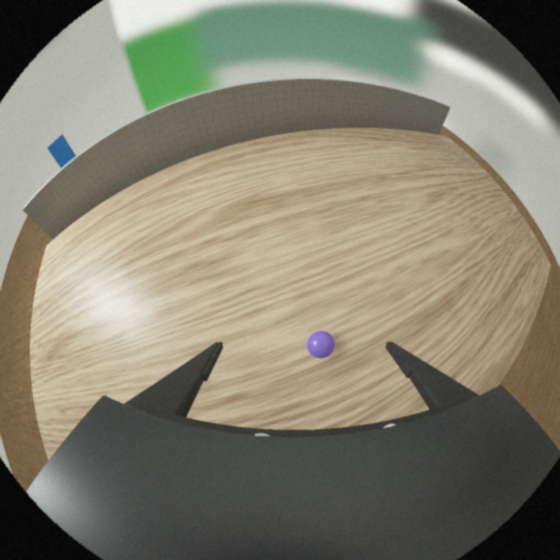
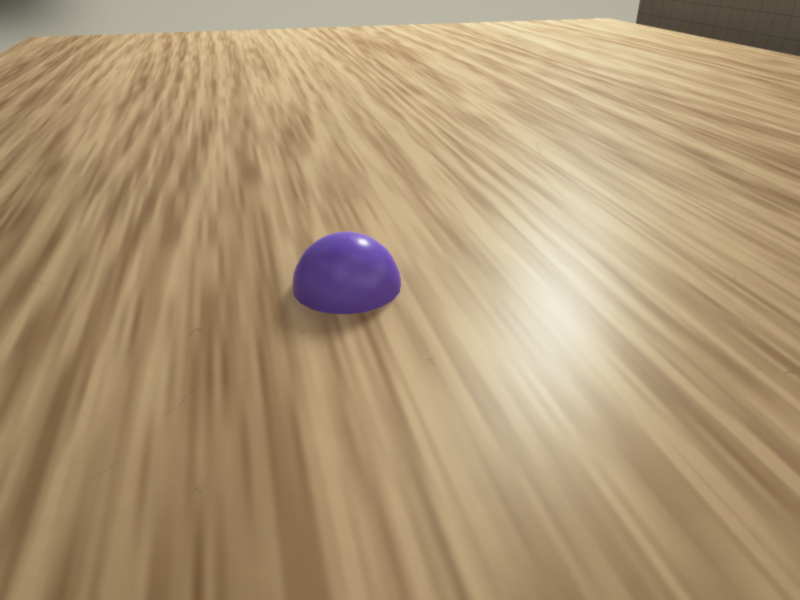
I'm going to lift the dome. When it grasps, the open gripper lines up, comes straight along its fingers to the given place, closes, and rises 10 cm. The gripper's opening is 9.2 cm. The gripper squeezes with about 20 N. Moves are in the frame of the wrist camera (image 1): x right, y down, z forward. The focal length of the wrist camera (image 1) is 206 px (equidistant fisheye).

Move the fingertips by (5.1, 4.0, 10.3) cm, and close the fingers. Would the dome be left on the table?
Yes.
